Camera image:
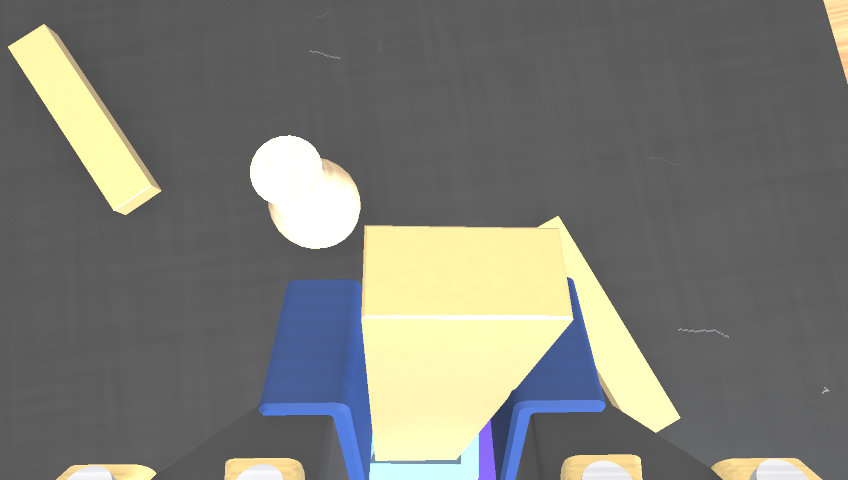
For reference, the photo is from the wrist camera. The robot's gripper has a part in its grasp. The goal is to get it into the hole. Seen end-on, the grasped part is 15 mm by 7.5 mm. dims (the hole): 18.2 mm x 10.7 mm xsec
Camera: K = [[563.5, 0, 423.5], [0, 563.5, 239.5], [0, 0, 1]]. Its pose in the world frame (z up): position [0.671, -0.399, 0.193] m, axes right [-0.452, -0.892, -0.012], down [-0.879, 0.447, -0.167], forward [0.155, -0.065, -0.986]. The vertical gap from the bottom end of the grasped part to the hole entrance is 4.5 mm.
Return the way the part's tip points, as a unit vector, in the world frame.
[-0.26, 0.21, -0.94]

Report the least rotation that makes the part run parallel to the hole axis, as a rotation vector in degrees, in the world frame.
[-12, -15, 0]

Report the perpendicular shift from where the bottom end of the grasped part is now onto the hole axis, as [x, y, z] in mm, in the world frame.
[0.1, 0.3, 0.0]

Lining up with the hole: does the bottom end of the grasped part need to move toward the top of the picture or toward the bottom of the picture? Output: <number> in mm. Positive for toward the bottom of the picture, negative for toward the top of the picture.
0

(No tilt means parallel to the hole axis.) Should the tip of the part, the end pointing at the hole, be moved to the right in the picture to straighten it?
Yes

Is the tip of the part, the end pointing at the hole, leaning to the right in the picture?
No

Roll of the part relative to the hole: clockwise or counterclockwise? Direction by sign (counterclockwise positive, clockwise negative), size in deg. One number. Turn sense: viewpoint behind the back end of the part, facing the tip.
1

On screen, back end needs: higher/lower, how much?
Lower, 19°

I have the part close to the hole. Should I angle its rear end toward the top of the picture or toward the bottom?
Bottom

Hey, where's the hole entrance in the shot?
(414, 435)

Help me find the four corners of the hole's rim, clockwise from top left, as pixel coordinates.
(369, 407), (460, 407), (461, 464), (368, 463)

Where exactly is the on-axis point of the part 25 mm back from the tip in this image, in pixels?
(423, 411)

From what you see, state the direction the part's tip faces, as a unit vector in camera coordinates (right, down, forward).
[-0.06, 0.48, 0.88]

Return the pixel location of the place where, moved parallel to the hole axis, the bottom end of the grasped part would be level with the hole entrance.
(416, 435)

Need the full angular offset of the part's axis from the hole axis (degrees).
19
